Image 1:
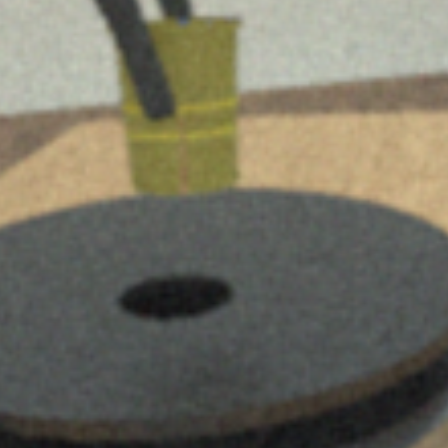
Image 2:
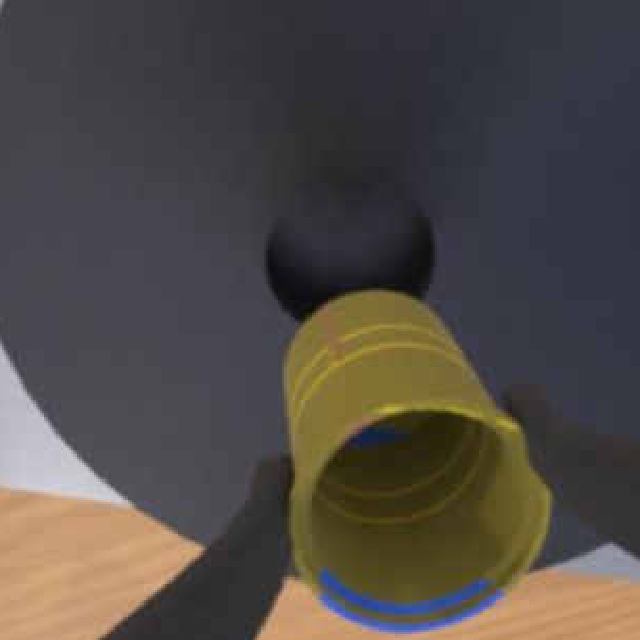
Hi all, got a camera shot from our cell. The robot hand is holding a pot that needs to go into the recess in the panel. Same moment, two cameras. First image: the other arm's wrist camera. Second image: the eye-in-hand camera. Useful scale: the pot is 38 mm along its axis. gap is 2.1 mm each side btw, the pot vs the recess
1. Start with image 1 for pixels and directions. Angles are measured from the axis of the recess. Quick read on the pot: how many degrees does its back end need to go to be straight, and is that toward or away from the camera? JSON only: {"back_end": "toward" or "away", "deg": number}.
{"back_end": "toward", "deg": 4}
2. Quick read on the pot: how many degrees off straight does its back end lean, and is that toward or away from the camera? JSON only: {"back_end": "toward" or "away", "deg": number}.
{"back_end": "away", "deg": 4}
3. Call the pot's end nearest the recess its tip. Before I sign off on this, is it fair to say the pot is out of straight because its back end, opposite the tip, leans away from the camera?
Yes
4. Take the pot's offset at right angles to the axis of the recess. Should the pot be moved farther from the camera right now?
Yes
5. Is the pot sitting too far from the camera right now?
No
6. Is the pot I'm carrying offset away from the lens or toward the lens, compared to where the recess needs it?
It's offset toward the lens.
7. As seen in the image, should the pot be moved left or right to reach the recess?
Left
